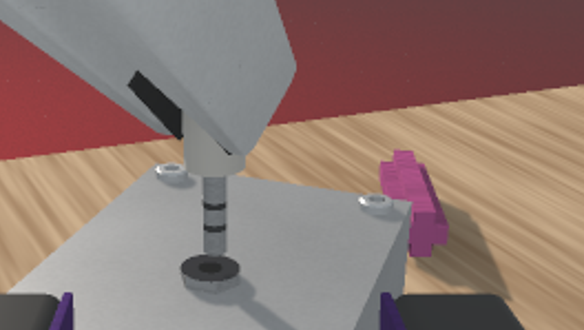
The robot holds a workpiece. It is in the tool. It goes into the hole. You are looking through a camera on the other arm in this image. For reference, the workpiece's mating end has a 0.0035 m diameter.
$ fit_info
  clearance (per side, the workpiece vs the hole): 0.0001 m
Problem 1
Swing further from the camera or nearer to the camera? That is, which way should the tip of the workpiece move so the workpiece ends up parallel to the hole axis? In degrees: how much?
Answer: Further, 1°
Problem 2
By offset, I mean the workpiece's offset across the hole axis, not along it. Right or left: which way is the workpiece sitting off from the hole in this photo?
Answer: right
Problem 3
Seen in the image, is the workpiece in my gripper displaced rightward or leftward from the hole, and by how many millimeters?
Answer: Rightward, 0.7 mm
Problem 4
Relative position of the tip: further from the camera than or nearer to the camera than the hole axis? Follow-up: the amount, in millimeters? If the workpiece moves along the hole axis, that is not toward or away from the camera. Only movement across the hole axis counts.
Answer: Further, 0.4 mm
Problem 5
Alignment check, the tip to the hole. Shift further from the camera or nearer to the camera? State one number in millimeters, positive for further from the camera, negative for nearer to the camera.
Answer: -0.4
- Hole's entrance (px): (210, 267)
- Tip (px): (215, 253)
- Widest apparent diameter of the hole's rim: 25 px
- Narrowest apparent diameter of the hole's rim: 11 px
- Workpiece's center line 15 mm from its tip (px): (214, 159)
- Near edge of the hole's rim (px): (210, 273)
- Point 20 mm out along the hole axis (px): (213, 143)
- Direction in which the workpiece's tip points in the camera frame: [0.01, 0.94, 0.33]
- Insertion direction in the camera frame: [-0.02, 0.94, 0.35]
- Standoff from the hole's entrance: 2.2 mm
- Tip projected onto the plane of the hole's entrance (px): (214, 266)
